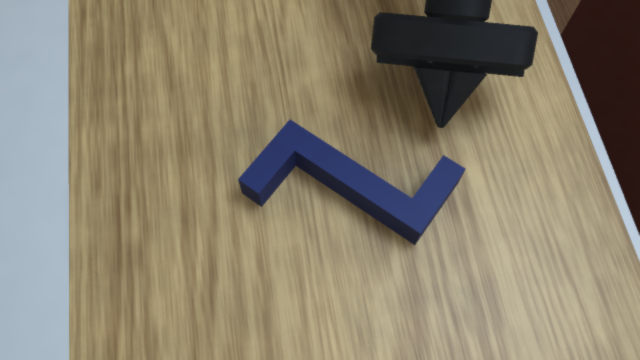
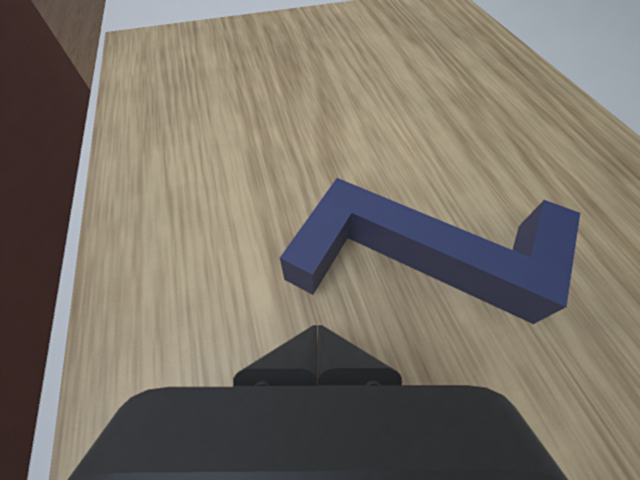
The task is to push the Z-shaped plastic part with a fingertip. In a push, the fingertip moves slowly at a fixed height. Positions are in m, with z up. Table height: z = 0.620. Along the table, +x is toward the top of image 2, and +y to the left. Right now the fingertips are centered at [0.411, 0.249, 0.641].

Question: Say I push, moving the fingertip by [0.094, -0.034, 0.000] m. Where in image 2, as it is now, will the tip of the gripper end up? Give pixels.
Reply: [371, 185]

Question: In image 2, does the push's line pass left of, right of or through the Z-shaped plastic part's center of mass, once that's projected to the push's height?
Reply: Left of it

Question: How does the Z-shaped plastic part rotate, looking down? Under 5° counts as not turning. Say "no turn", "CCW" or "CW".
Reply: CW

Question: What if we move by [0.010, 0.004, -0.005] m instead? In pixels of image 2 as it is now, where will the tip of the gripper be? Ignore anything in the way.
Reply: [309, 317]

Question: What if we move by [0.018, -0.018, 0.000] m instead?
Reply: [353, 299]

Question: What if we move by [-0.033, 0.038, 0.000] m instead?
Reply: [226, 413]
